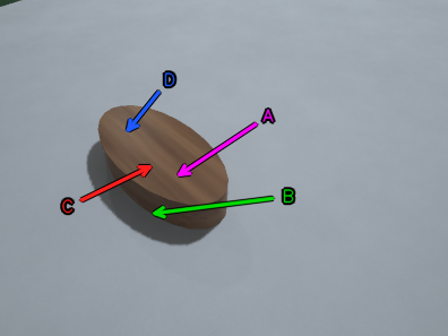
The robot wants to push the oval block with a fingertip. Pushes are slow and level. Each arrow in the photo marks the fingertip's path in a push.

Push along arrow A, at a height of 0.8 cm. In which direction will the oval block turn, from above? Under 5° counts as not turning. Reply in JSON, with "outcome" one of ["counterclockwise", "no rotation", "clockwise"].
{"outcome": "clockwise"}
